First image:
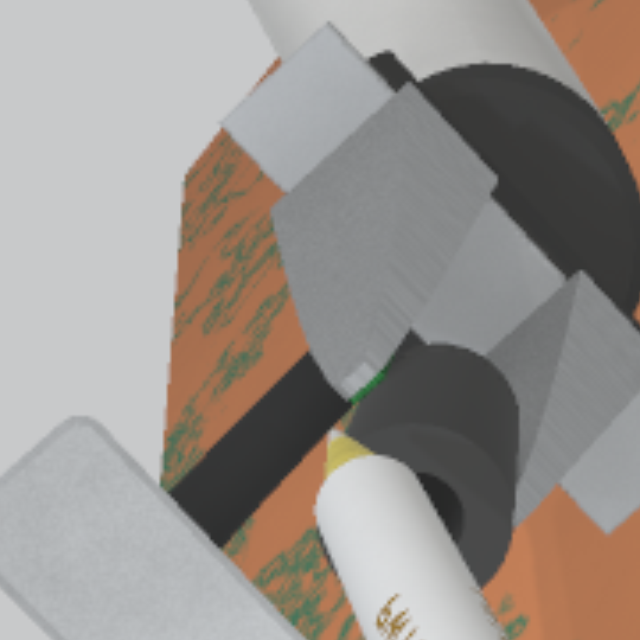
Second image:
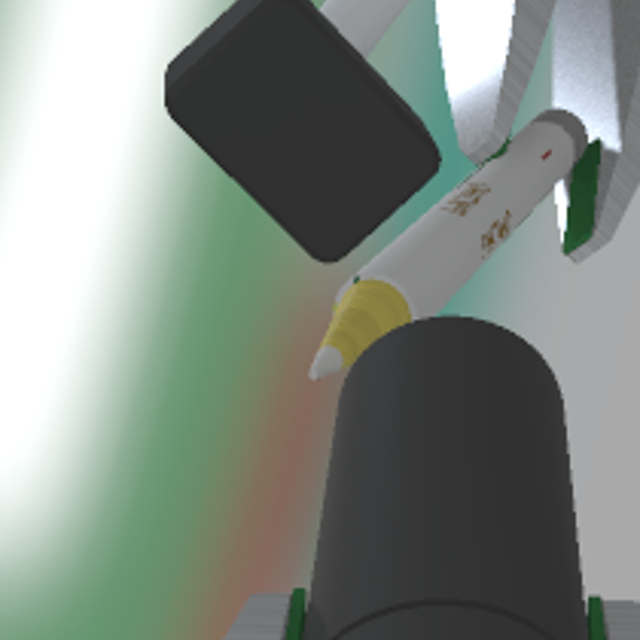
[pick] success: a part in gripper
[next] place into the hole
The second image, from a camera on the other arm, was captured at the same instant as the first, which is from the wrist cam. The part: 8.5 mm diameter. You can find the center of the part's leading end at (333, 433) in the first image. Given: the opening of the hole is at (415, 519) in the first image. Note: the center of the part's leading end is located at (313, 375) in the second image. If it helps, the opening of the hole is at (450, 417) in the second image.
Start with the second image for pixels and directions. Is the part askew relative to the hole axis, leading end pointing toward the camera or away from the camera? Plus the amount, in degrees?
toward, 5°
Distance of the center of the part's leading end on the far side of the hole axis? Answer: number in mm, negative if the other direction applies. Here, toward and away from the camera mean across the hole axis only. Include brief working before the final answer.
Leading end at (313, 375), hole at (450, 417)
Gap along the axis ≈ 11.8 mm
Pushed straight in, it lands at (300, 446)
Its miss has a component of 43.6 px away from the camera
Scale that way ≈ 10.86 px/mm
Offset = 43.6 / 10.86 = 4.0 mm
Answer: 4.0
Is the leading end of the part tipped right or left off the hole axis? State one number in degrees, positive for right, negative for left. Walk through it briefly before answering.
Leading end at (313, 375)
50 mm back along its center line: (475, 218)
If it were straight, that would be at (351, 165)
The difference has a component of 128.8 px right
At about 8.68 px/mm, that's 128.8 / 8.68 = 14.8 mm
Its tail end leans asin(14.8 / 50) = 17° that way, so its leading end points left
Answer: -17
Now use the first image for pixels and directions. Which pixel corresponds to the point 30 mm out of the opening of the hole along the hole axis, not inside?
(389, 625)
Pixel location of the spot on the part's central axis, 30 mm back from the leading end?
(407, 583)
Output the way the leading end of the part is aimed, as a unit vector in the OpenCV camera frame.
[-0.32, -0.32, 0.89]
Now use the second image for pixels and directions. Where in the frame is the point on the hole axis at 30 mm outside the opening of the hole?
(454, 259)
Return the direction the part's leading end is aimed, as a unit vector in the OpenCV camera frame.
[-0.29, 0.24, -0.93]
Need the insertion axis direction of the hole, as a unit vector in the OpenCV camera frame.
[-0.01, 0.36, -0.93]
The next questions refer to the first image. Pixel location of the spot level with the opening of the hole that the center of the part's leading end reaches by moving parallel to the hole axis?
(347, 403)
